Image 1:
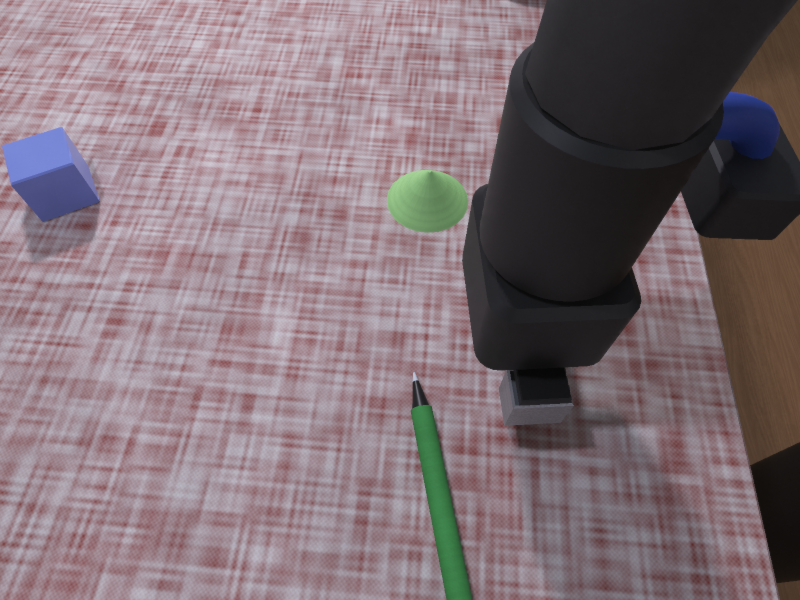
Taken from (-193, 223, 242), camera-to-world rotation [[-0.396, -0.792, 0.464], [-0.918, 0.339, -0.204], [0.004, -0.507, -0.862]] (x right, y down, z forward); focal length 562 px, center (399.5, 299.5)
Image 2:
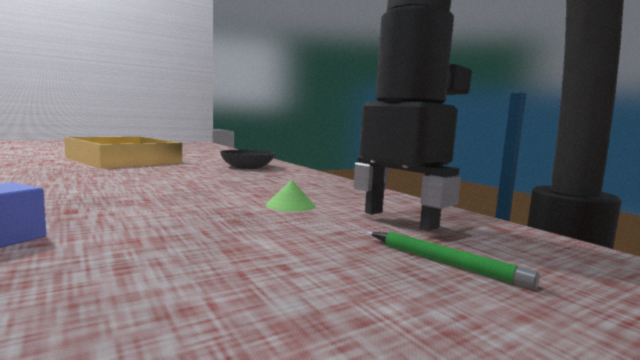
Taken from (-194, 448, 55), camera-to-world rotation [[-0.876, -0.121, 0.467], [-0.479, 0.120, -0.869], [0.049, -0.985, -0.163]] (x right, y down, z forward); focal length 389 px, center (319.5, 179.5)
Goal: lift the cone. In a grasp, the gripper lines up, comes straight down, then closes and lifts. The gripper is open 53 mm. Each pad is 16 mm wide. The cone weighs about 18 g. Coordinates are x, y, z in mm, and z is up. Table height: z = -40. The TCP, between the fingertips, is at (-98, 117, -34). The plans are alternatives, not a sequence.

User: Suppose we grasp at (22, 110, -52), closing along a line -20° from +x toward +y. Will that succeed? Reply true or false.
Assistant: false

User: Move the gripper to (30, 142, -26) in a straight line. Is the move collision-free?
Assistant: No
